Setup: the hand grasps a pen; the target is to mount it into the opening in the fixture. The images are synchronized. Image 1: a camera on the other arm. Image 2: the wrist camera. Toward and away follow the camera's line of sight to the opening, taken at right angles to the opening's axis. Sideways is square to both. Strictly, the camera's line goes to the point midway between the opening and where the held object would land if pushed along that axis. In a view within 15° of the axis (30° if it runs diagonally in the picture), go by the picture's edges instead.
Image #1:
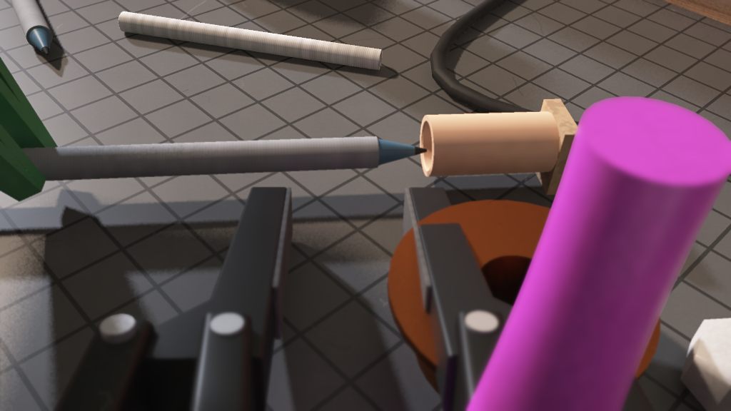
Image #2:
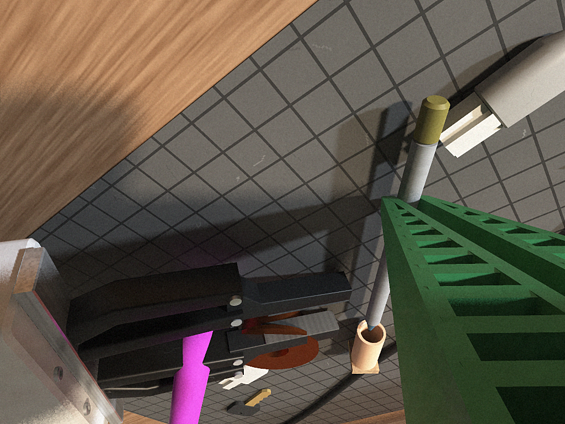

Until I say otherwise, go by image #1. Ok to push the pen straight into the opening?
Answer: Yes. It's lined up and straight, so push it straight in.
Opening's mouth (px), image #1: (426,146)
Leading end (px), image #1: (426,150)
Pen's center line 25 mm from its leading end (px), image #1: (320,154)
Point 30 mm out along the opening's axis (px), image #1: (298,150)
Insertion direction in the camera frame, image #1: [0.99, -0.04, 0.12]
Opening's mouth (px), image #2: (371,332)
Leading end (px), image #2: (369,331)
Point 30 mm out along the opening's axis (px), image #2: (381,299)
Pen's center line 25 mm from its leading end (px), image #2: (376,304)
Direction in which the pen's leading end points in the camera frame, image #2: [0.02, 0.72, 0.70]
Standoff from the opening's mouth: 0.2 mm
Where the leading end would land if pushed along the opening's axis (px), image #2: (369,331)
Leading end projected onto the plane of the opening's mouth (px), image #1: (427,150)
